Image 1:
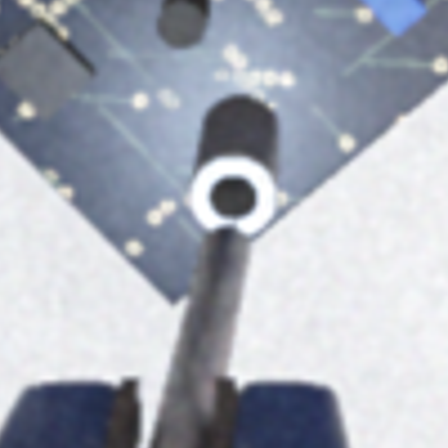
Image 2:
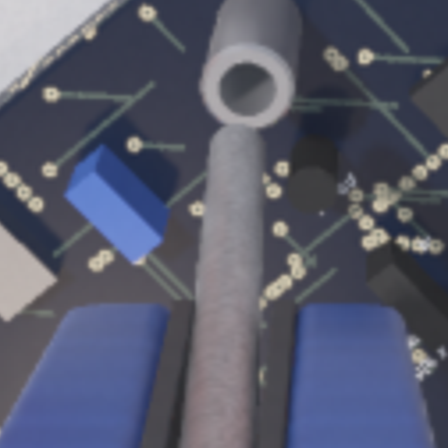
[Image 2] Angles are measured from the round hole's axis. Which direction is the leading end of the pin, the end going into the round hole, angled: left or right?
left
